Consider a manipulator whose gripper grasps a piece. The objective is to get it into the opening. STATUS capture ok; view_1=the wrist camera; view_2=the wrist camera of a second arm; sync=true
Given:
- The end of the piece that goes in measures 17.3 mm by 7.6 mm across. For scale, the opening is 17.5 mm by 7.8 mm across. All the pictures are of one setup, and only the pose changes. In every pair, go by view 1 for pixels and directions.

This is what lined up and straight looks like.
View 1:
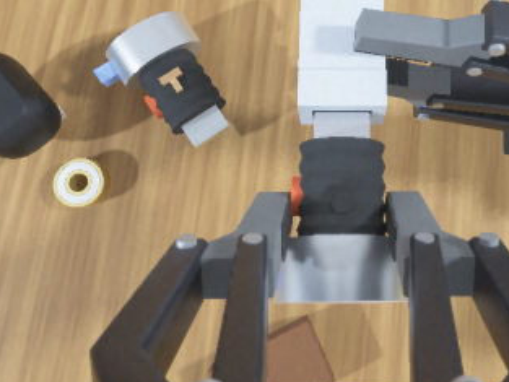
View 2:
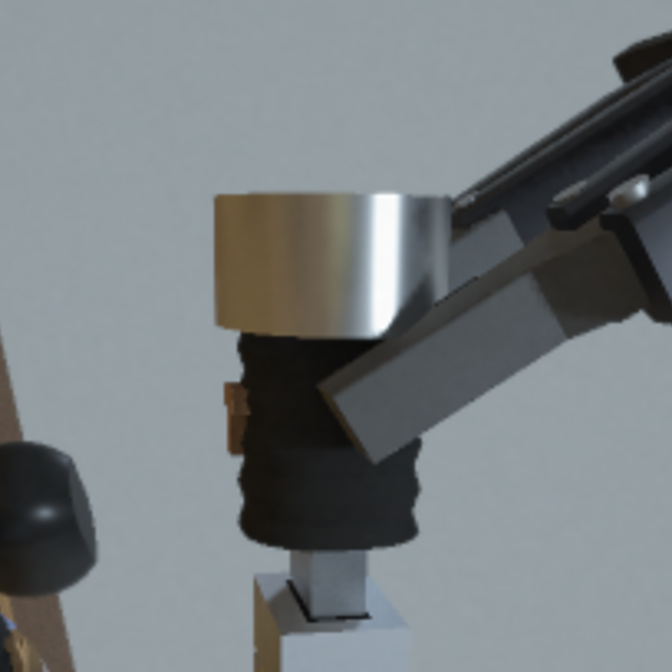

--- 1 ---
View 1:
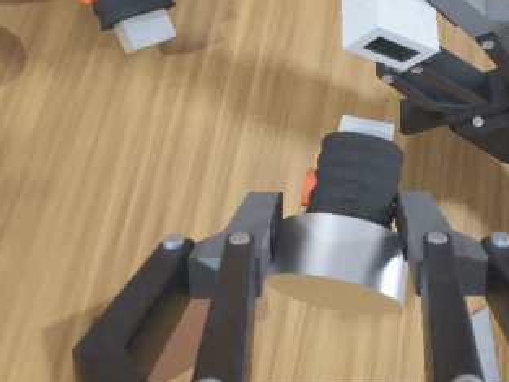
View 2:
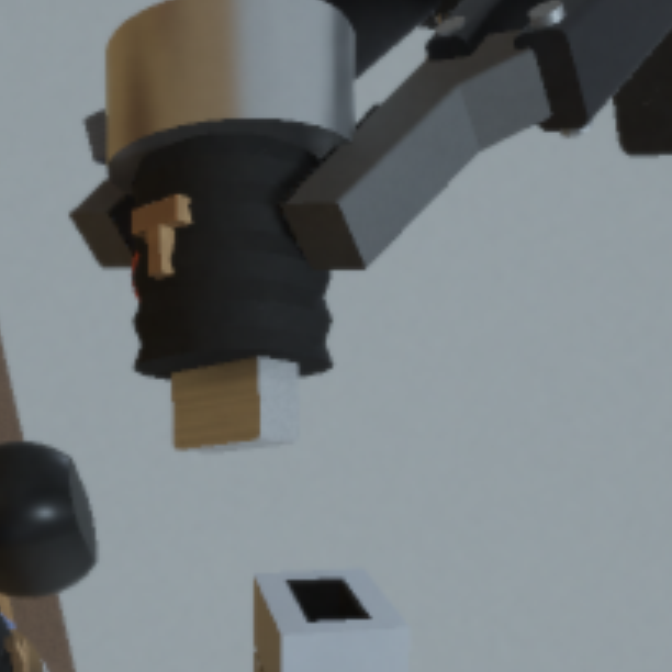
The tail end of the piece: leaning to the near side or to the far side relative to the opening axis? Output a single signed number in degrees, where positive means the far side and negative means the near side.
-13
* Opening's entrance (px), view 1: (391, 50)
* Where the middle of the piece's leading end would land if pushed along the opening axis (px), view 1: (365, 64)
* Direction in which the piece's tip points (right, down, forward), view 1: [0.18, -0.81, 0.57]
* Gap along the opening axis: 22.6 mm

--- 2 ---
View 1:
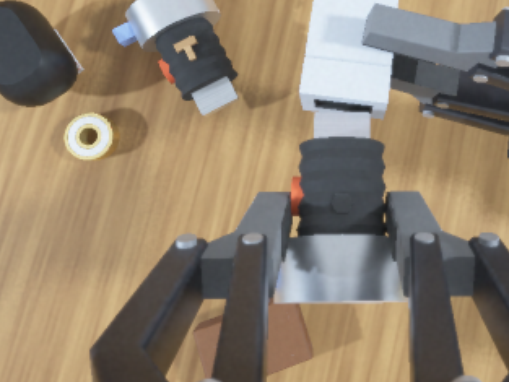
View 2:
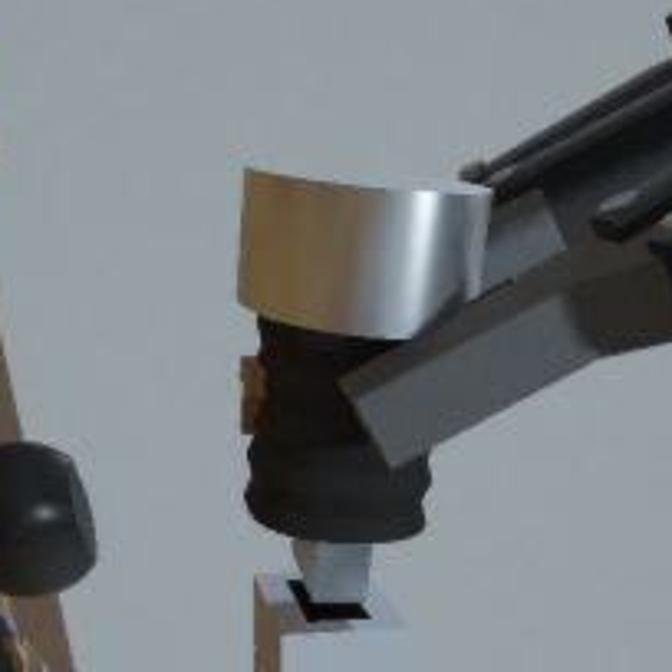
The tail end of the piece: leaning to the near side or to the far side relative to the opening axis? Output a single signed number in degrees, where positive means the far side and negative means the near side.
-4
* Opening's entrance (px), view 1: (343, 106)
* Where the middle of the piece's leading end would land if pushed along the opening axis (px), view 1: (343, 106)
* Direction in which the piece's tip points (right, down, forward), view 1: [-0.01, -0.93, 0.36]
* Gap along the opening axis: 3.2 mm
